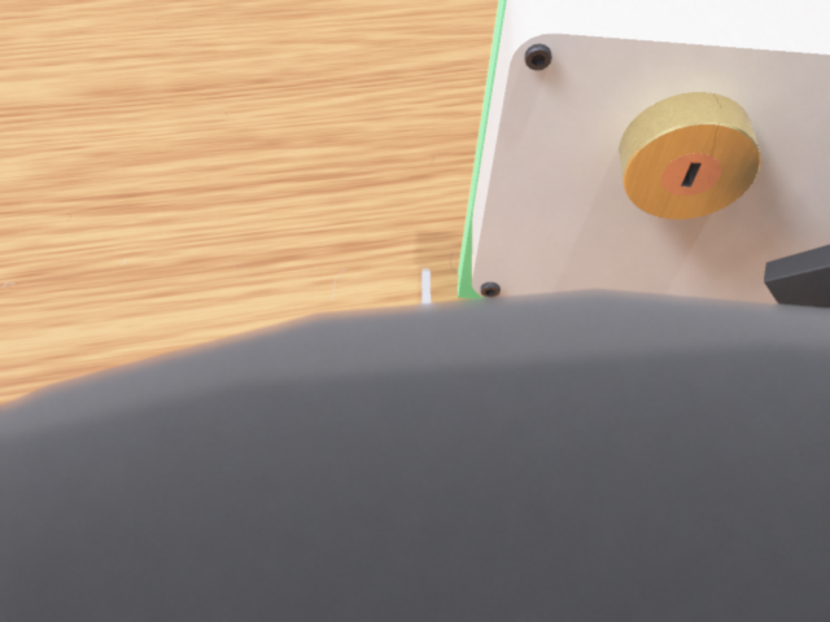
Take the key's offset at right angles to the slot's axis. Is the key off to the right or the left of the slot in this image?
The left

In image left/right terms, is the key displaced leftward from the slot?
Yes

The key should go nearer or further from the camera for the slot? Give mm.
Nearer, 18 mm.

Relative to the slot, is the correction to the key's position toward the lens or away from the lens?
Toward the lens

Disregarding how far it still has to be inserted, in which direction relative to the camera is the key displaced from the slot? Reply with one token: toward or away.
away

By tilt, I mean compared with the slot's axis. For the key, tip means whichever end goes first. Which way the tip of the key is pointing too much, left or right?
It points too much to the left.
